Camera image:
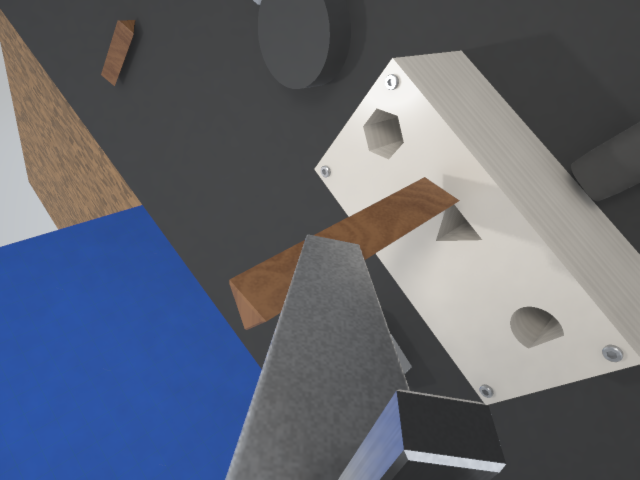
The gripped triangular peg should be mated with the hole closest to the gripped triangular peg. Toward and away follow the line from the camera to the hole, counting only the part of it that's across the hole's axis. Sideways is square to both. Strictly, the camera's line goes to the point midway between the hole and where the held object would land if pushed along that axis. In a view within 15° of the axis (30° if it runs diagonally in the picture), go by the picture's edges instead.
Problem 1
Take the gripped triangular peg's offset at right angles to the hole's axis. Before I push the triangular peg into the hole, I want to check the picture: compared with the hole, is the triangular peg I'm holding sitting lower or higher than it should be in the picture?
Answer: higher
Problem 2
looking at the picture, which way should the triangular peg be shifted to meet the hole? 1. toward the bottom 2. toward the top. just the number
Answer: 1
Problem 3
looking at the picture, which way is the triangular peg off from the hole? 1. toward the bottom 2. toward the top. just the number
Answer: 2
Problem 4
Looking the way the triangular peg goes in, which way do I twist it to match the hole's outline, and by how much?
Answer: Clockwise, 21°
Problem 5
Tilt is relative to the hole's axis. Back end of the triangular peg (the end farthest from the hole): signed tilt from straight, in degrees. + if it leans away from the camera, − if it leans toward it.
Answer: 6°
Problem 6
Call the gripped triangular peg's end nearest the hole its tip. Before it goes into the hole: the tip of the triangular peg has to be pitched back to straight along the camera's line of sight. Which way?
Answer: Away from the lens
